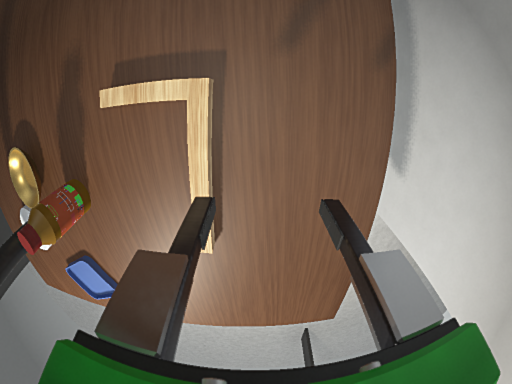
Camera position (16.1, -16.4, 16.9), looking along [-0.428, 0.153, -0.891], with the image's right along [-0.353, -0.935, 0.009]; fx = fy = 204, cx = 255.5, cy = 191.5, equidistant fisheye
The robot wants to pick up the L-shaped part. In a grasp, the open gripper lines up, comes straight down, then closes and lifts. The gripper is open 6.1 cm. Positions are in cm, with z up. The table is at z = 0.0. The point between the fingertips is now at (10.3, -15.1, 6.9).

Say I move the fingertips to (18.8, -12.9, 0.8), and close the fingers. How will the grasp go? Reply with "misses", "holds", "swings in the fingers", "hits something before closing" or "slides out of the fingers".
hits something before closing

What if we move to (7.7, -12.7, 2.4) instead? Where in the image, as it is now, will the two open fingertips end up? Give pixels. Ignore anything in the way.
(212, 210) and (284, 212)

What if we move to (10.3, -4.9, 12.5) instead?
(72, 292) and (147, 317)

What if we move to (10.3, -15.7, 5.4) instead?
(227, 188) and (321, 191)

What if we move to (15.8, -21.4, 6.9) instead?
(291, 66) and (396, 88)

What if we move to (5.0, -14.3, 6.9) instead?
(239, 266) and (321, 265)

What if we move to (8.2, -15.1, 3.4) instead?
(235, 202) and (312, 204)

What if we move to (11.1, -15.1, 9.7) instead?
(197, 220) and (332, 222)

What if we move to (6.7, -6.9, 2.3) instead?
(166, 234) and (227, 238)
